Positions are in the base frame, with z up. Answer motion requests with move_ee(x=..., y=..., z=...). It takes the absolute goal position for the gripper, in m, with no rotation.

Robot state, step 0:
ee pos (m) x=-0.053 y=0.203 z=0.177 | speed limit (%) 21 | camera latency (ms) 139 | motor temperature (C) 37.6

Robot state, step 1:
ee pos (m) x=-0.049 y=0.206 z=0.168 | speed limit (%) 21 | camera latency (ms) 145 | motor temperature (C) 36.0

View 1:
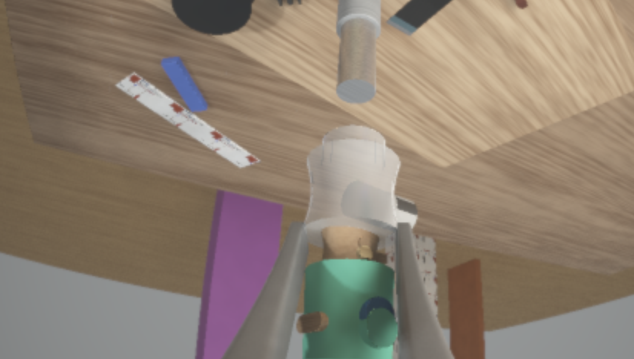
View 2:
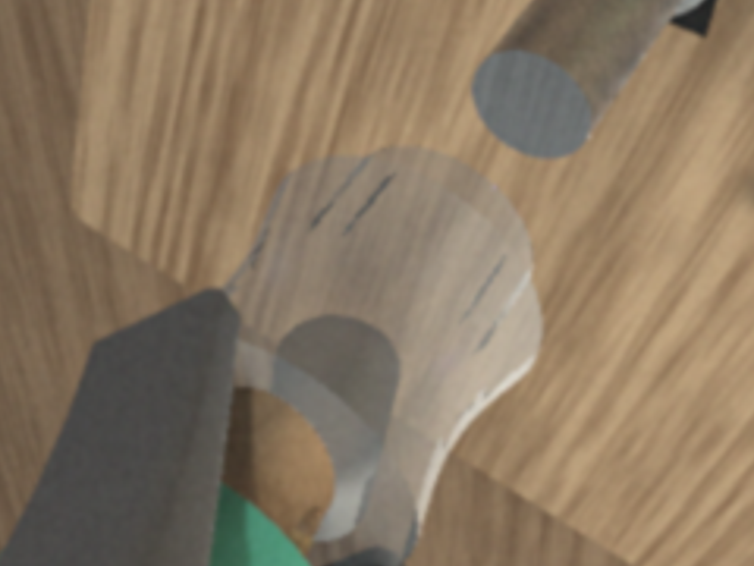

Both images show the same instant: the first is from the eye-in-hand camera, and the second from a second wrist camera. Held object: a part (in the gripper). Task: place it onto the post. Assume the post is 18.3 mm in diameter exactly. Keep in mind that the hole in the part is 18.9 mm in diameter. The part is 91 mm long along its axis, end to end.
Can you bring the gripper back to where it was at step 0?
move_ee(x=-0.053, y=0.203, z=0.177)
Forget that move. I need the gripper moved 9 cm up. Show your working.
Now at x=-0.049 y=0.206 z=0.168
Move by x=0.000 y=0.000 z=0.090
x: -0.049 + 0.000 = -0.049
y: 0.206 + 0.000 = 0.206
z: 0.168 + 0.090 = 0.258
So: move_ee(x=-0.049, y=0.206, z=0.258)
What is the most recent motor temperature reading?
36.0 C
